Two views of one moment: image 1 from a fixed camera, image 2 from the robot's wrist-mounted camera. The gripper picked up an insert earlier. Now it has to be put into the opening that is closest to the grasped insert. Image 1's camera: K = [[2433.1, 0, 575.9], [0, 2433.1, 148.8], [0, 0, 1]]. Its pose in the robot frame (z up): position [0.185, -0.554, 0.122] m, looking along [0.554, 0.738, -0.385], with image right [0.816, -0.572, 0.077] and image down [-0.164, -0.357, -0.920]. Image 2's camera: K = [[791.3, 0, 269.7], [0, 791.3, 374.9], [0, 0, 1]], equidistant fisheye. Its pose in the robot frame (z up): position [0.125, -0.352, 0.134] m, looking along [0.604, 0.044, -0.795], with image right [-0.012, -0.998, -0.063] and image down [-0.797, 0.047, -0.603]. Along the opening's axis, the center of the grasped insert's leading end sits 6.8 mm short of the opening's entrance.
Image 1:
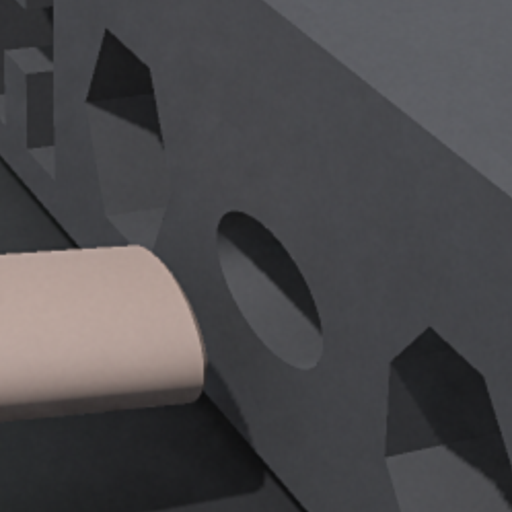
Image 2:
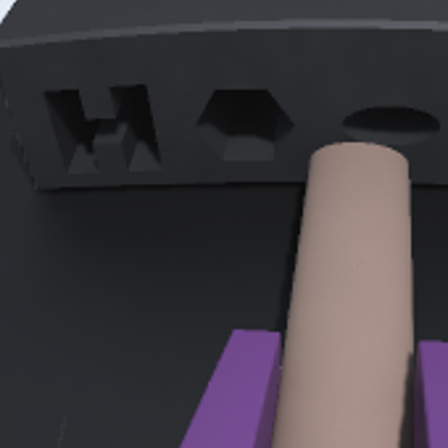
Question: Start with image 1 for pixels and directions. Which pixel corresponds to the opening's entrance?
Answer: x=267, y=288
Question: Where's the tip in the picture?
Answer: x=166, y=321
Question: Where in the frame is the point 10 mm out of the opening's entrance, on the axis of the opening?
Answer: x=165, y=306
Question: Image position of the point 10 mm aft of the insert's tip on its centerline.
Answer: x=63, y=330
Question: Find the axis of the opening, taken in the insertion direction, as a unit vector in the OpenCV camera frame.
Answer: [0.86, -0.13, 0.49]
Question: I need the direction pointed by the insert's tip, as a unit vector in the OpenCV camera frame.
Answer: [0.87, -0.05, 0.49]
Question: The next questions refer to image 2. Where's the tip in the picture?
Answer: x=359, y=161
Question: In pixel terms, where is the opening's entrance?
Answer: x=391, y=126
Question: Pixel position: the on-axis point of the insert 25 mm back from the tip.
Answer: x=356, y=222
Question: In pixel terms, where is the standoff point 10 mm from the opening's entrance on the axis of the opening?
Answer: x=393, y=150
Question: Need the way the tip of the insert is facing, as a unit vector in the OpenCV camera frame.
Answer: [0.11, -0.75, 0.66]
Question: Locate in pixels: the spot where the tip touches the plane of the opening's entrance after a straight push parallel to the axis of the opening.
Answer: x=359, y=144
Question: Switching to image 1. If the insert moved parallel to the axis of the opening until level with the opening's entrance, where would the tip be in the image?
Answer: x=232, y=310
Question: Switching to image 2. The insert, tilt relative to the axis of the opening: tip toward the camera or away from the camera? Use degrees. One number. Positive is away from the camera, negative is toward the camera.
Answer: 5
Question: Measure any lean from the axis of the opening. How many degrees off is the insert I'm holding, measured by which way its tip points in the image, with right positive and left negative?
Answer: 2°
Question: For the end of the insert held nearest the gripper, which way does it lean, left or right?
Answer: left
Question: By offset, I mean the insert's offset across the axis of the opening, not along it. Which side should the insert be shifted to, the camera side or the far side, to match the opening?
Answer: The camera side, 5.4 mm.
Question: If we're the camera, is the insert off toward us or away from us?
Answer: away from us
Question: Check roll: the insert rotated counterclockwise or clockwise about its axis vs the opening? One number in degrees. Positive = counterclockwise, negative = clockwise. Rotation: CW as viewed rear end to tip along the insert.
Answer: -1
